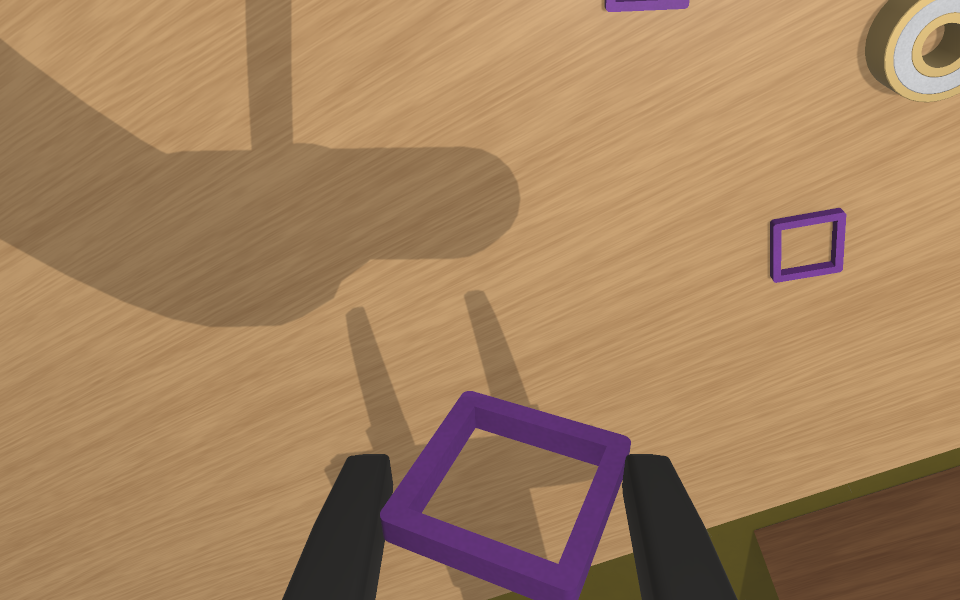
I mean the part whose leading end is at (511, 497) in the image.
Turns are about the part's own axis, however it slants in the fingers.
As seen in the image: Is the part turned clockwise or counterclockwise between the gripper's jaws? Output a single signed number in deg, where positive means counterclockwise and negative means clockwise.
-23
